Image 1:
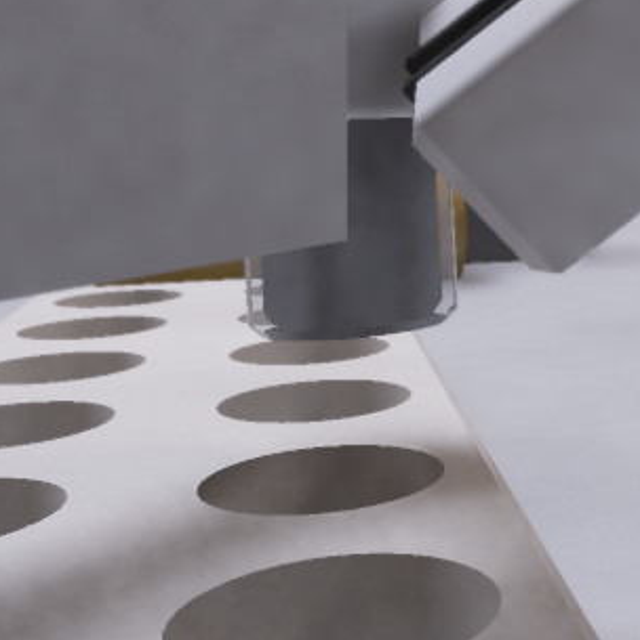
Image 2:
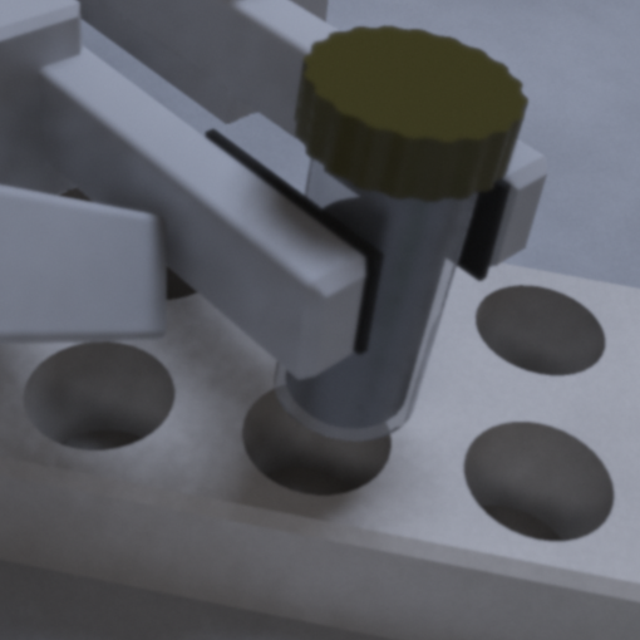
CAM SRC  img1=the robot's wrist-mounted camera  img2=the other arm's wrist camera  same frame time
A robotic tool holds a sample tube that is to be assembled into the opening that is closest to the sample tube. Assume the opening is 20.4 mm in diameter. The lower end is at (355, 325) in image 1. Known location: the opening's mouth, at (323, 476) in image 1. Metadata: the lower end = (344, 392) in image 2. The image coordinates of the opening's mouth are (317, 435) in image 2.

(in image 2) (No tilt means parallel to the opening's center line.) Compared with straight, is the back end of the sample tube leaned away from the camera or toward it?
Away from the camera
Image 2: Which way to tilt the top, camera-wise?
Toward the camera.
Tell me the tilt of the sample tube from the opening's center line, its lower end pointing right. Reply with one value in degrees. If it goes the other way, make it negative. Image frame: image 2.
-2
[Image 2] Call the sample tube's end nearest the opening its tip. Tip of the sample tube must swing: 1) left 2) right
2
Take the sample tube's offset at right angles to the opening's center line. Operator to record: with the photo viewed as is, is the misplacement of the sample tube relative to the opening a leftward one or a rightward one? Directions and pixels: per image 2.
Rightward
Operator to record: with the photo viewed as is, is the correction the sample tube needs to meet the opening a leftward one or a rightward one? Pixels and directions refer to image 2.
Leftward
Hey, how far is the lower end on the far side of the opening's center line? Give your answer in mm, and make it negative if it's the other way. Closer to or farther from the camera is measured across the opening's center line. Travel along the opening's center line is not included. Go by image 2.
-3.1
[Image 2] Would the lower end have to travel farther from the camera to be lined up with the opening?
yes
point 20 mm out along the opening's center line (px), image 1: (320, 243)
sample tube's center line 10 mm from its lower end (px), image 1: (349, 212)
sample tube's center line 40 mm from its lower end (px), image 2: (407, 115)
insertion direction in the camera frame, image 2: [-0.10, 0.73, 0.68]
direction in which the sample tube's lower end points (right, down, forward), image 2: [-0.14, 0.74, 0.66]
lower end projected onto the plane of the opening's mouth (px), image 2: (332, 455)
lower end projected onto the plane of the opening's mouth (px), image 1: (358, 465)
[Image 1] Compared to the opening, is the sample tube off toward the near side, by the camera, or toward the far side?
Toward the far side, 2.7 mm.
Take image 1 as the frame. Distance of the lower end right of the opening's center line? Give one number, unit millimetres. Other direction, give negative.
2.9
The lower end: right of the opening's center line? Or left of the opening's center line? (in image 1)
right
